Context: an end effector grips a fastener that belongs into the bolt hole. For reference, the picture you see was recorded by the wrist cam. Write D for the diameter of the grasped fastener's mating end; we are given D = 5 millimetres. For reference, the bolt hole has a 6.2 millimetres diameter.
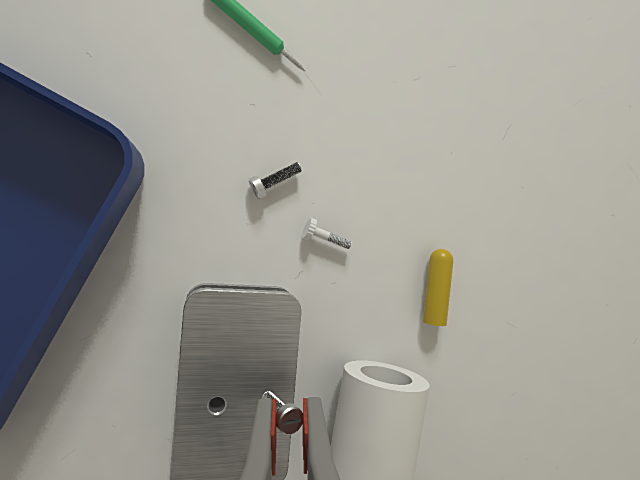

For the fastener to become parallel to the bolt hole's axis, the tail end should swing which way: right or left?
Left
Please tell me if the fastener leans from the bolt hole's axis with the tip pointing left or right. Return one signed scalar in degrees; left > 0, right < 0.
13
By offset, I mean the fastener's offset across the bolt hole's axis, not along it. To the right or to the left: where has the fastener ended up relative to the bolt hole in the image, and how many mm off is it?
To the right, 19.0 mm
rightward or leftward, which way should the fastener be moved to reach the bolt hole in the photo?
leftward
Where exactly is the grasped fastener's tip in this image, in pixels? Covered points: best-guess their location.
(267, 397)
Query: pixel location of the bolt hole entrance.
(216, 405)
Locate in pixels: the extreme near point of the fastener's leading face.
(266, 391)
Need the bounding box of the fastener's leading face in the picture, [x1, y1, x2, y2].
[261, 391, 273, 403]
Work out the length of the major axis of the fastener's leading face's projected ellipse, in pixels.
13 px
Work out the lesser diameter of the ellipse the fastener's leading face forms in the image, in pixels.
11 px
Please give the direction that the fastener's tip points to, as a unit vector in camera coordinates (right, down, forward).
[-0.49, -0.03, 0.87]
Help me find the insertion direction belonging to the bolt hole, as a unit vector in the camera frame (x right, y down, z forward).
[-0.27, -0.04, 0.96]
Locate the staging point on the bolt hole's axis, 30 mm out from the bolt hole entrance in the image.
(219, 447)
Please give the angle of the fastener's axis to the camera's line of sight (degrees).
31 deg
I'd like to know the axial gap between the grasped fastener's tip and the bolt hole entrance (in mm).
2.8 mm
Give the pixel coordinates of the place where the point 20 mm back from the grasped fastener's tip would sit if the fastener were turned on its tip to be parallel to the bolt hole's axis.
(275, 421)
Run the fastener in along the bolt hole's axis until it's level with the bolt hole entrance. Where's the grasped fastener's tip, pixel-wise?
(266, 394)
